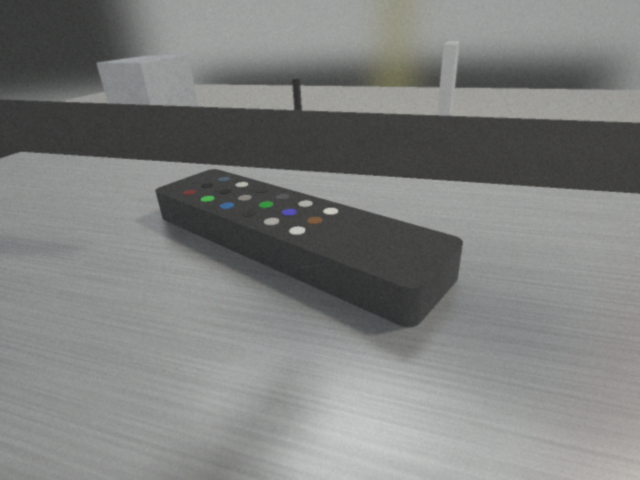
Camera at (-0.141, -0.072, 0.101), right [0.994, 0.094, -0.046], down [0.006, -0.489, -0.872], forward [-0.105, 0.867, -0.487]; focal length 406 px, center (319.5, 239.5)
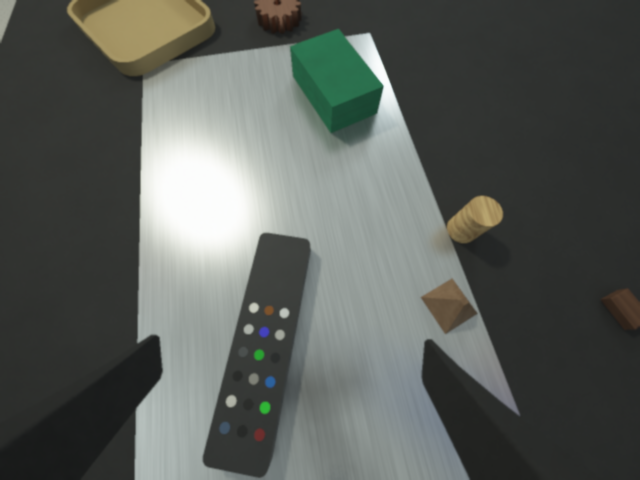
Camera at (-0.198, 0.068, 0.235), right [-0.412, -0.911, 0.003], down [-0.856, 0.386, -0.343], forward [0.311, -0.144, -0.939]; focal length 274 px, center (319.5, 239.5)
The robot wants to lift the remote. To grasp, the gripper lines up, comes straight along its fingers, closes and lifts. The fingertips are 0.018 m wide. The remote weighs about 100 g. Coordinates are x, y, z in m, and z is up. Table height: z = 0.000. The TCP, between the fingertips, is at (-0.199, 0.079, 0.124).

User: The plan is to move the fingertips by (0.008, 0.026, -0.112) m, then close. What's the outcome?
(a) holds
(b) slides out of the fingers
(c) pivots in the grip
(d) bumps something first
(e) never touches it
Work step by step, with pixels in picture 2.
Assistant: Open fingertips: (204, 351) and (333, 354)
Their height above the table: 0.012 m
Way in: clear.
The fingers overlap it by 0.011 m from their tips.
Width at the pads: 0.045 m
Once gripped, the pads press on it about 5° from head-on.
Weight: about 100 g
Center of mass: (265, 337)
The pads can hold that.
Answer: a
